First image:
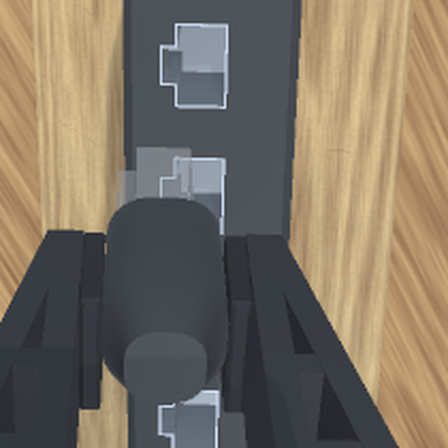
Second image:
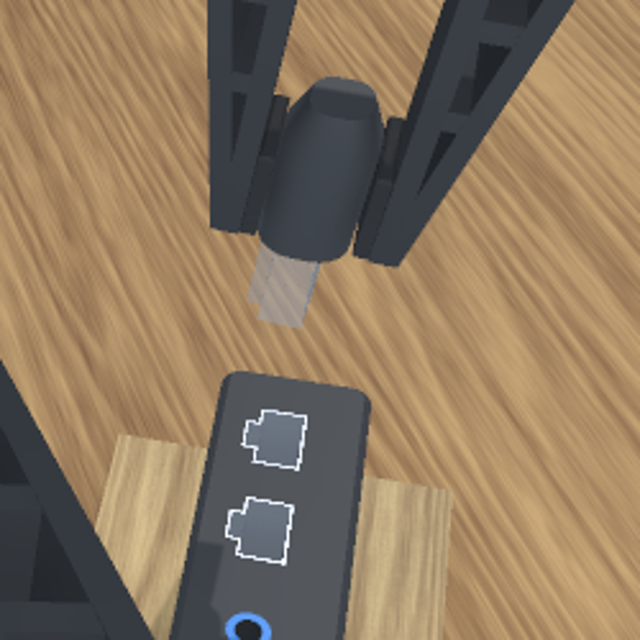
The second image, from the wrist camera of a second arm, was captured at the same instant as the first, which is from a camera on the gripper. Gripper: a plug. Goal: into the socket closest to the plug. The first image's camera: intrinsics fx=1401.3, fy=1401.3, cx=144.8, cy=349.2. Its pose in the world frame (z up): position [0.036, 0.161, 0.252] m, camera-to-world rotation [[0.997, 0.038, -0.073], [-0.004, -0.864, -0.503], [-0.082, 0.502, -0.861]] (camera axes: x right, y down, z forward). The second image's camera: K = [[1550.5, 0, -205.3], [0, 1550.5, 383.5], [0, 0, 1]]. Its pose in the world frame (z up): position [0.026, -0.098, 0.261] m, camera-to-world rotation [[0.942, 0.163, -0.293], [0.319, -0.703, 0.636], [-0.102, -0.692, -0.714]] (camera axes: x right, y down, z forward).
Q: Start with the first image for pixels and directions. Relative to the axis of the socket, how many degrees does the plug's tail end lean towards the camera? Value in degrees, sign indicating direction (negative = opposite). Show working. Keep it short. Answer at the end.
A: If it were straight, the plug would be seen about 24° from end-on
It's seen about 27° from end-on
Its tail end leans 27 - 24 = 3° away from the camera, so its tip points towards the camera
=> -3
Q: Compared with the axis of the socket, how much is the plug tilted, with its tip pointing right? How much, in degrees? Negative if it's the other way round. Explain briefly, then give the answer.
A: Tip at (162, 188)
30 mm back along its center line: (164, 315)
If it were straight, that would be at (142, 301)
The difference has a component of 24.1 px right
At about 9.28 px/mm, that's 24.1 / 9.28 = 2.6 mm
Its tail end leans asin(2.6 / 30) = 5° that way, so its tip points left
=> -5
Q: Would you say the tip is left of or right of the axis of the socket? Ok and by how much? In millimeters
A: Left, 2.6 mm
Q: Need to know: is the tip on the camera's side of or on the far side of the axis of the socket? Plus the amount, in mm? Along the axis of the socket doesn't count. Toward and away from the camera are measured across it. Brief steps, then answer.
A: The first image: tip at (162, 188), socket at (201, 66)
The second image: tip at (284, 298), socket at (280, 439)
Let g be the gap along the axis, d the offset away from the first image's camera, and s the offset to the right in the first image
s ≈ -2.6 mm
In the first image it looks 15.6 mm out along the axis: 0.32 g + 0.95 d + 0.02 s = 15.6
In the second image it looks 21.6 mm out along the axis: 0.68 g - 0.73 d - 0.1 s = 21.6
Solving: g = 36.0 mm, d = 4.3 mm
=> Far side, 4.3 mm
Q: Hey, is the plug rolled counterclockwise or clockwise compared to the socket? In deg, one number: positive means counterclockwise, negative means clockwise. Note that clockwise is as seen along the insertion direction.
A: -2
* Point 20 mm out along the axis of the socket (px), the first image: (194, 115)
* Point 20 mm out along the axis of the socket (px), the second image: (294, 357)
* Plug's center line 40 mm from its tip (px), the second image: (342, 99)
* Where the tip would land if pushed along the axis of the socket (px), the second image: (258, 451)
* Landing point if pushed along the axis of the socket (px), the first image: (179, 90)
